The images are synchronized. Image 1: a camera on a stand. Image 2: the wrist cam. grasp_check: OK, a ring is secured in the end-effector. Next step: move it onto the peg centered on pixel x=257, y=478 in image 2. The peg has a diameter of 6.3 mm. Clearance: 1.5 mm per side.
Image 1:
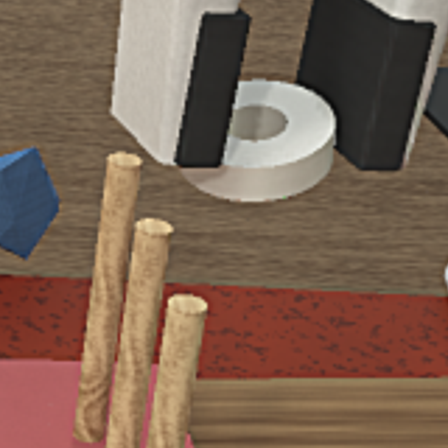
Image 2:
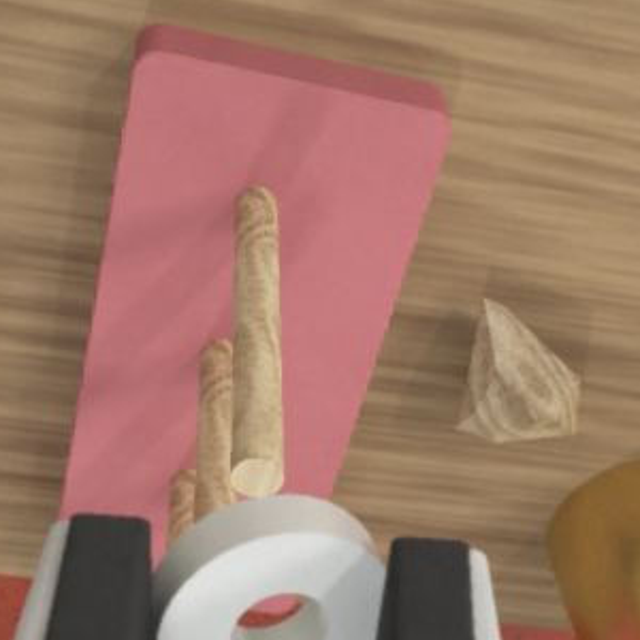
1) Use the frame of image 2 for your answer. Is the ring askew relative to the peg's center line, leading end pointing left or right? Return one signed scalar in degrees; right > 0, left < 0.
-13
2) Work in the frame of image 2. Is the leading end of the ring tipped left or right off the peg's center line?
Left
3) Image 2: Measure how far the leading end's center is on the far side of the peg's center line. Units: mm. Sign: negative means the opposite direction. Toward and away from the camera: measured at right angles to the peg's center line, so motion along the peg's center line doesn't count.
-15.2
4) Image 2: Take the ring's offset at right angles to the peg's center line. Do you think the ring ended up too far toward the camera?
Yes
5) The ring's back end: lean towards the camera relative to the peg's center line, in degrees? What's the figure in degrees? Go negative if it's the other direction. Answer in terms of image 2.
8
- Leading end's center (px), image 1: [255, 157]
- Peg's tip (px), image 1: [187, 303]
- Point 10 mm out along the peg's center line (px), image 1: [196, 248]
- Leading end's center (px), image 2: [264, 590]
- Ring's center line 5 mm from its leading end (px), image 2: [276, 624]
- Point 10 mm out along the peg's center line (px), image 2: [257, 537]
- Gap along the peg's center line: 32.4 mm
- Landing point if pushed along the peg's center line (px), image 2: [262, 378]
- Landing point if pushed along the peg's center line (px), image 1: [223, 348]
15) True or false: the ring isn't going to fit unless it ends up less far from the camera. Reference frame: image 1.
False
